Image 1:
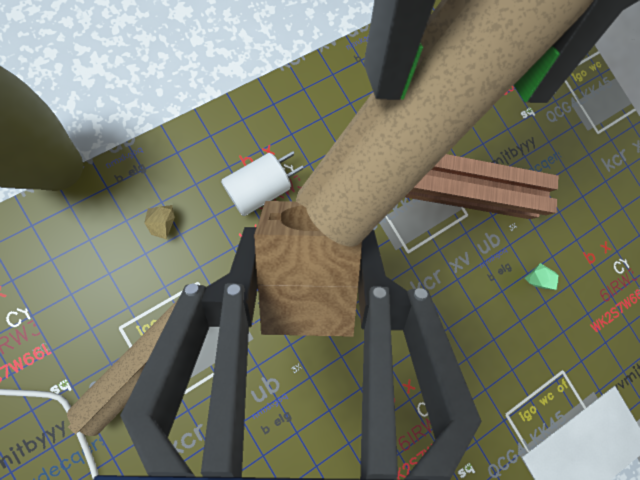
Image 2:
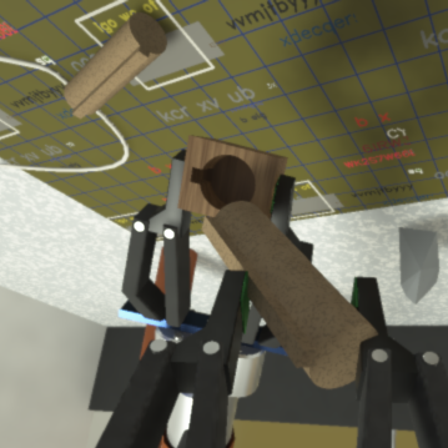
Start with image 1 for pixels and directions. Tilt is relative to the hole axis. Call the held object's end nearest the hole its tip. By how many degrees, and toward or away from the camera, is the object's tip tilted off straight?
11 degrees, away from the camera.

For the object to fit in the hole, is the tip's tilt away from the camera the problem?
Yes

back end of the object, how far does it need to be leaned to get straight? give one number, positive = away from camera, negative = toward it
+11°

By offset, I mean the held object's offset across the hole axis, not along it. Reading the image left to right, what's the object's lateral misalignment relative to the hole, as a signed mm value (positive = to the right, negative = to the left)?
+10 mm

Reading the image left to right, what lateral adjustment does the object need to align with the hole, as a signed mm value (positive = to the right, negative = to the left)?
-10 mm

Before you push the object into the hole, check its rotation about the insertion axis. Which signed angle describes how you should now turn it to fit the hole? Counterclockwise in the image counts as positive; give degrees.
+3°

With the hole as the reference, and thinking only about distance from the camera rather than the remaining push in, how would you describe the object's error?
Closer to the camera than the target

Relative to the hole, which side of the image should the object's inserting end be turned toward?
Right

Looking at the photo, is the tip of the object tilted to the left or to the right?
To the left.

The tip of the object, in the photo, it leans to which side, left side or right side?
left
